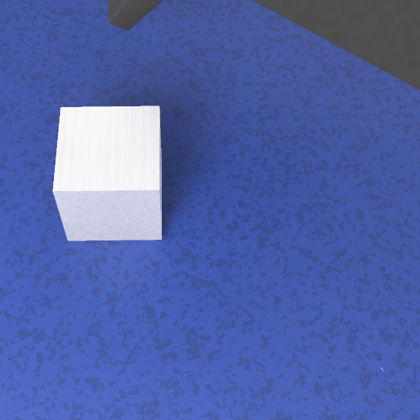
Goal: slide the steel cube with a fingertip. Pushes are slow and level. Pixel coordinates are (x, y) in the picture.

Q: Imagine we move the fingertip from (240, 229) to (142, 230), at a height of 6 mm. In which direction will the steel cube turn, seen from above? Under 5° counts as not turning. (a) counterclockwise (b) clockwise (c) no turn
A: b
